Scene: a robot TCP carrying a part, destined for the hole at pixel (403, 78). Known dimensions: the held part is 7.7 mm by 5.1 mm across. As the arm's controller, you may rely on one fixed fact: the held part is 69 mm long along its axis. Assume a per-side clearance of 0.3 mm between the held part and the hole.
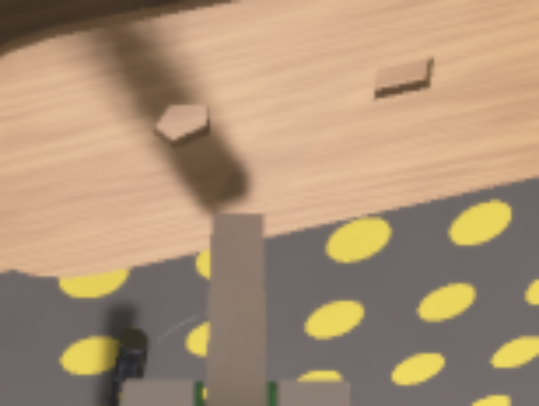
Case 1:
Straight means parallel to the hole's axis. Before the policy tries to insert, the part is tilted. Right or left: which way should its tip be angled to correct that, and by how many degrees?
Left, 10 degrees

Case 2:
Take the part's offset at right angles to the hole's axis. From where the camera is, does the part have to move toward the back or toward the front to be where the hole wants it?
front

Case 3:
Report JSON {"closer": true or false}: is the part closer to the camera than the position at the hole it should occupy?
{"closer": false}

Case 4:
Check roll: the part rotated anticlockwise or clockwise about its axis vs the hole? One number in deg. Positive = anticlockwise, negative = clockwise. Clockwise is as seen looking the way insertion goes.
-3

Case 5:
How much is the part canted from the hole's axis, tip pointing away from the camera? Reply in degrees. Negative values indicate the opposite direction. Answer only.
16

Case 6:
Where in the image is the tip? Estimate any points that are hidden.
[237, 224]

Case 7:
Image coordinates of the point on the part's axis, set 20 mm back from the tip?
[237, 317]

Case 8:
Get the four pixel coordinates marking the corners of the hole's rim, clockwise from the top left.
[376, 69], [434, 57], [429, 88], [373, 100]

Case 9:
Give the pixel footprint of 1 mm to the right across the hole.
7.4

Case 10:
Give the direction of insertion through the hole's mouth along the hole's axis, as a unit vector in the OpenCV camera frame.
[-0.26, -0.84, 0.47]

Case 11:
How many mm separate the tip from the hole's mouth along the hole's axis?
3 mm

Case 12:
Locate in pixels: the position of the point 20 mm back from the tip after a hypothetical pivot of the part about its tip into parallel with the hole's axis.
[273, 332]

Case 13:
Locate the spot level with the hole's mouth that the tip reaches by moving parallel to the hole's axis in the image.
[233, 210]

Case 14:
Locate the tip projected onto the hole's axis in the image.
[410, 93]

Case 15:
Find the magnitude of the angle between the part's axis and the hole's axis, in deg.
19°
